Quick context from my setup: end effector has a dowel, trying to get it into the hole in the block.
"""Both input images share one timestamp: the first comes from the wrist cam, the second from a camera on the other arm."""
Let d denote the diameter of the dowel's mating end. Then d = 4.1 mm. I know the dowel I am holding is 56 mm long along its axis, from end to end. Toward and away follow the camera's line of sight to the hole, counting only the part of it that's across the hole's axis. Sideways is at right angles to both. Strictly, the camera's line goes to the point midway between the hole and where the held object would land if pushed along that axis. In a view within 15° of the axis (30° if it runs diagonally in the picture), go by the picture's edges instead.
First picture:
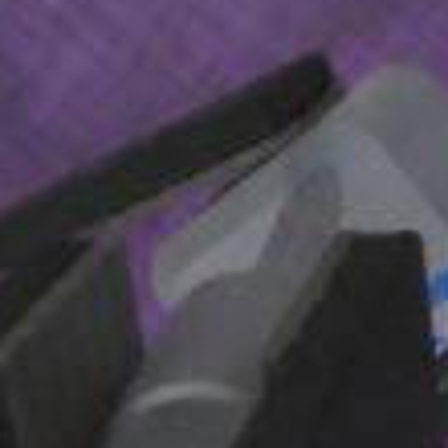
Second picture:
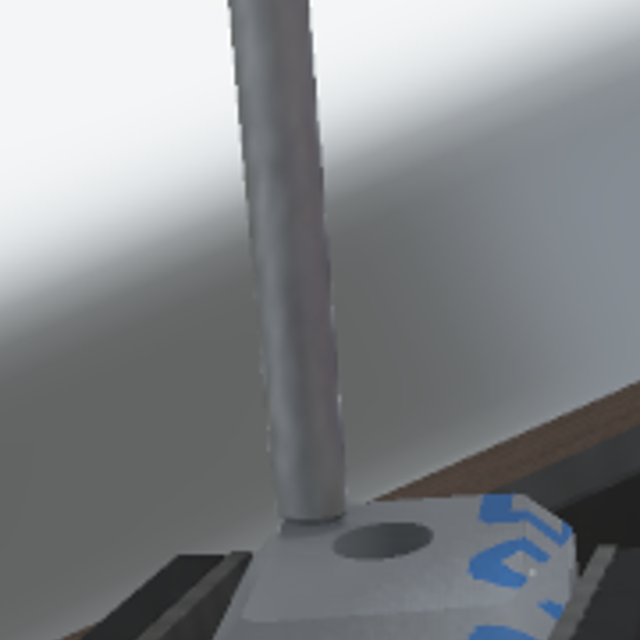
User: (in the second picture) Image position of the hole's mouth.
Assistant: (383, 540)

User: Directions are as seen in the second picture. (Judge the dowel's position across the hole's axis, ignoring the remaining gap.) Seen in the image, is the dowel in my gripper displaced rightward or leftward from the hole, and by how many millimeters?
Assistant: Leftward, 4 mm

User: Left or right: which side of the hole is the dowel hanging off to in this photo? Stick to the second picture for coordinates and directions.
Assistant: left

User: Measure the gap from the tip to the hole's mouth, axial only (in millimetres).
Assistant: 0

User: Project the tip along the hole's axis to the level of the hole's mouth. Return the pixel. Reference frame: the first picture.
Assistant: (317, 200)

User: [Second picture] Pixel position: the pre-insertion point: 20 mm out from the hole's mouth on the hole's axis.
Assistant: (322, 187)

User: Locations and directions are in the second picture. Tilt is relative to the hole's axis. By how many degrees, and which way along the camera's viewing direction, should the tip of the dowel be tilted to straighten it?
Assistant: 6° away from the camera

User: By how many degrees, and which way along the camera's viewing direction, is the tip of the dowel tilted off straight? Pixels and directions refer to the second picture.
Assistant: 6° toward the camera

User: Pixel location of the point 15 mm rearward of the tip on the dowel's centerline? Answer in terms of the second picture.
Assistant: (291, 259)

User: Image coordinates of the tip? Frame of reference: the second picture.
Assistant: (313, 519)

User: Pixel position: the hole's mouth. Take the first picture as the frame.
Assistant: (323, 270)

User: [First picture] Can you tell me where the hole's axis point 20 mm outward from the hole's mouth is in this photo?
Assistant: (249, 359)

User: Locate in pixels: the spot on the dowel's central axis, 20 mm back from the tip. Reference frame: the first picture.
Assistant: (286, 276)

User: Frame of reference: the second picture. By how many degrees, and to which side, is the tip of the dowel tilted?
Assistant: 6° to the left

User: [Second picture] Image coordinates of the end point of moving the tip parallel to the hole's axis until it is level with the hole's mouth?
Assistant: (314, 525)

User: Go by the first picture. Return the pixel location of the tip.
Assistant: (316, 202)

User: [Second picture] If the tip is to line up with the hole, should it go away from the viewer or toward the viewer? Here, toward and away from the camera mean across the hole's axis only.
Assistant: toward

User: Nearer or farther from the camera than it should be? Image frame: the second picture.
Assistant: farther

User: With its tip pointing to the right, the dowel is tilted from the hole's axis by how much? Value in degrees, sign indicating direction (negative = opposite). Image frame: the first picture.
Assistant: -8
